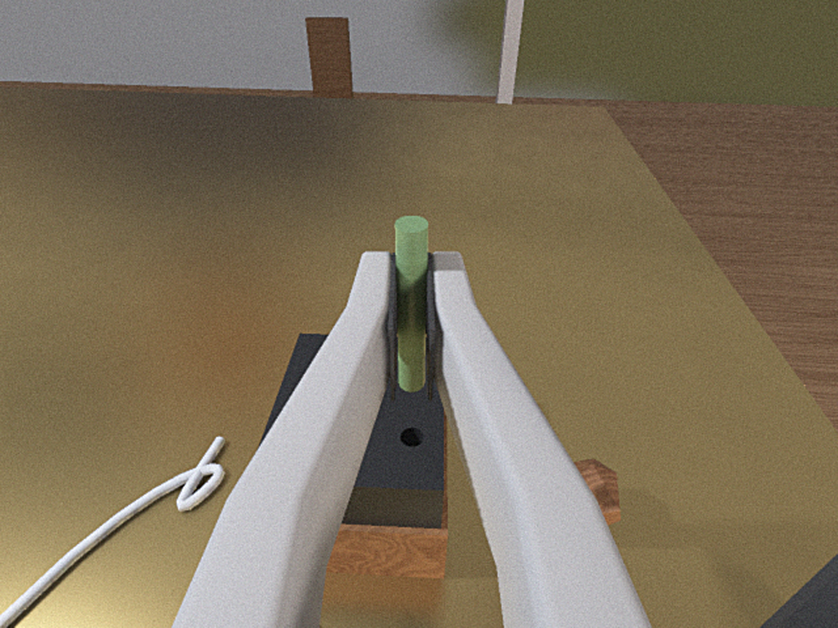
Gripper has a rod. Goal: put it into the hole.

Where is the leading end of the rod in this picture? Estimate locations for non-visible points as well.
(411,382)
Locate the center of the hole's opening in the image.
(412,437)
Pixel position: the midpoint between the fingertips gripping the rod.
(411,288)
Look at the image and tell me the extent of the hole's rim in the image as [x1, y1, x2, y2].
[400, 427, 424, 446]
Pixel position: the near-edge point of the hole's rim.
(412,446)
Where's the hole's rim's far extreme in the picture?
(412,427)
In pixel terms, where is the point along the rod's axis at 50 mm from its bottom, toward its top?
(411,244)
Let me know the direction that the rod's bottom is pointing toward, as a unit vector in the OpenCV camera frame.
[0.00, 0.77, 0.64]
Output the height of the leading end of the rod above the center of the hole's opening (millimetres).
41.7 mm
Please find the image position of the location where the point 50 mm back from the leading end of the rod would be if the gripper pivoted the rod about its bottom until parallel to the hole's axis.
(412,239)
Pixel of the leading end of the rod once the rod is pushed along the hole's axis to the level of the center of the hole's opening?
(411,464)
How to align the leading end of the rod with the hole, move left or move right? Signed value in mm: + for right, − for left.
0.2
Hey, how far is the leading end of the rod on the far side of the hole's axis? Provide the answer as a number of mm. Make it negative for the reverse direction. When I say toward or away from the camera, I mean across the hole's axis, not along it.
-12.1
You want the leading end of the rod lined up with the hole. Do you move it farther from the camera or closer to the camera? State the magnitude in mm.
Farther, 12.1 mm
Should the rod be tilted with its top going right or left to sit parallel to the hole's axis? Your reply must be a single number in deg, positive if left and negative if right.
0
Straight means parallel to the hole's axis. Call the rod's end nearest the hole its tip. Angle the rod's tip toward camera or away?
toward
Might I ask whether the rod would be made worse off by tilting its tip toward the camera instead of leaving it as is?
No
